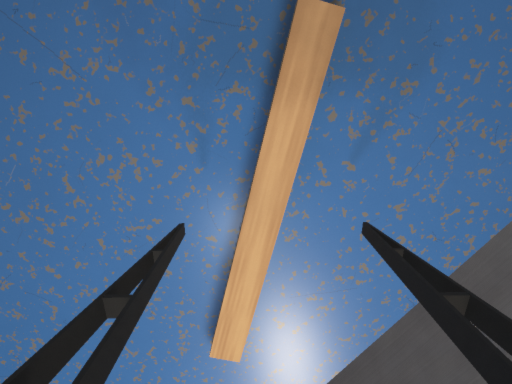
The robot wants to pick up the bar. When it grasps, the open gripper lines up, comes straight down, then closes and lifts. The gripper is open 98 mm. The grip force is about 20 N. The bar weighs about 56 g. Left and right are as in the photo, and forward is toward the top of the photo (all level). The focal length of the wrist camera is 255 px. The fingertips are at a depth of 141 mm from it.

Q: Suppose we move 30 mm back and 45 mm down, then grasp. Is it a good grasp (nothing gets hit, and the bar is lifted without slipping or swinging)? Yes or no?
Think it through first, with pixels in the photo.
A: Open fingertips: [203, 239] and [332, 238]
Their height above the table: 7 mm
Way in: clear.
The fingers overlap it by 5 mm from their tips.
Width at the pads: 28 mm
Once gripped, the pads press on it about 10° from head-on.
Weight: about 56 g
Center of mass: [262, 216], 19 mm horizontally from the middle of where it's gripped
The pads can hold that.
Answer: Yes

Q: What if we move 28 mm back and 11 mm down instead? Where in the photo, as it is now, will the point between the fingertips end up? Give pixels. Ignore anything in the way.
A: [271, 261]

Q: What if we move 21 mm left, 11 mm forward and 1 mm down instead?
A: [234, 210]

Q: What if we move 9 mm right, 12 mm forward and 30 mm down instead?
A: [285, 190]
